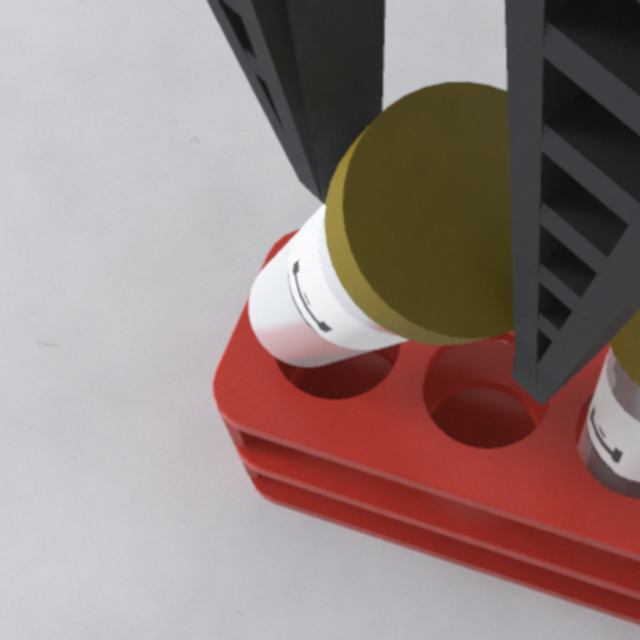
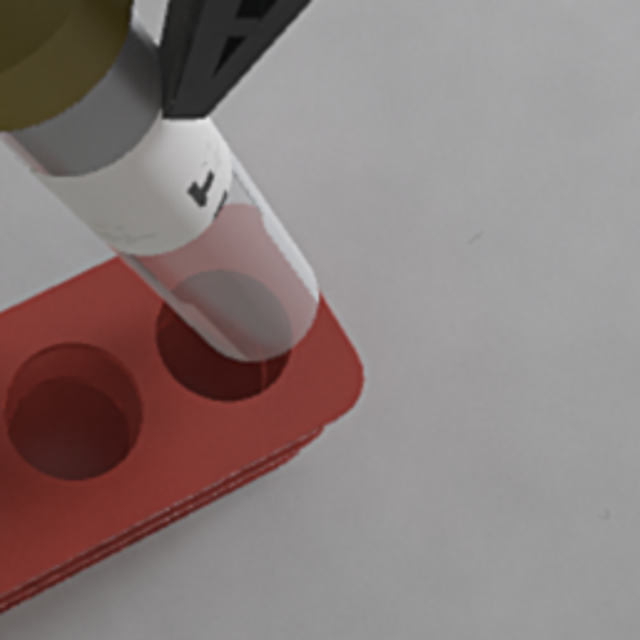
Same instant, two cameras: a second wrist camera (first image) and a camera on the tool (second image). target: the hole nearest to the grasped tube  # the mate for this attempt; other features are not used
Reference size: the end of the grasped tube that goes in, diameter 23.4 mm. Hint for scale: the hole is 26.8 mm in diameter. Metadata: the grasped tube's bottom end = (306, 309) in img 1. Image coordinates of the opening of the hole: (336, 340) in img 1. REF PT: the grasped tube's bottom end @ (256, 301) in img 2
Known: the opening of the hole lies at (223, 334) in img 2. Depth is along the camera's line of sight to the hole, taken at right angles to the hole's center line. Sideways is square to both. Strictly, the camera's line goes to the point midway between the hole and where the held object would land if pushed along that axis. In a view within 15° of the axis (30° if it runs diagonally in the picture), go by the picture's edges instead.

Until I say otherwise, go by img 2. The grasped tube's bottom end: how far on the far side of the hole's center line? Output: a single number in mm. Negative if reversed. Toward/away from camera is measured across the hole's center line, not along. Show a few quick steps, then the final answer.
Img 2: lower end at (256, 301), hole at (223, 334)
Img 1: lower end at (306, 309), hole at (336, 340)
Let g be the gap along the axis, d the offset away from img 2's camera, and s the offset to the right in img 2
s ≈ 2.2 mm
In img 2 it looks 8.3 mm out along the axis: 0.3 g + 0.95 d - 0.01 s = 8.3
In img 1 it looks 7.2 mm out along the axis: 0.42 g - 0.02 d + 0.91 s = 7.2
Solving: g = 12.6 mm, d = 4.8 mm
Answer: 4.8
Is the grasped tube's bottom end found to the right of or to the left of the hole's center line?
right
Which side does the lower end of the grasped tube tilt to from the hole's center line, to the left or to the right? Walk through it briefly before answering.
Lower end at (256, 301)
50 mm back along its center line: (169, 198)
If it were straight, that would be at (315, 203)
The difference has a component of 129.4 px to the left
At about 6.7 px/mm, that's 129.4 / 6.7 = 19.3 mm
Its rear end leans asin(19.3 / 50) = 23° that way, so its lower end points to the right
Answer: right
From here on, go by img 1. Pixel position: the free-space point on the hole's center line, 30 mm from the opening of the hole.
(325, 273)
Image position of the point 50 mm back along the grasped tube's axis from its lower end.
(354, 279)
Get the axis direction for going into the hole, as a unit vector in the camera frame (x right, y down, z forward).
[-0.01, 0.36, 0.93]
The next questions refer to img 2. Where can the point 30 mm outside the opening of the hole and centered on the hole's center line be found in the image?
(249, 288)
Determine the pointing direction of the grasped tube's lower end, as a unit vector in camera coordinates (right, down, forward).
[0.42, 0.36, 0.83]
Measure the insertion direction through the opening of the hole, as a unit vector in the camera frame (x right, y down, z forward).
[0.00, 0.34, 0.94]
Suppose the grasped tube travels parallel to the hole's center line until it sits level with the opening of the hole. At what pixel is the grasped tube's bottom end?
(245, 320)
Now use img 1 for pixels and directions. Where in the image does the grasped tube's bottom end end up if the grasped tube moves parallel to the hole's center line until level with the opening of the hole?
(312, 335)
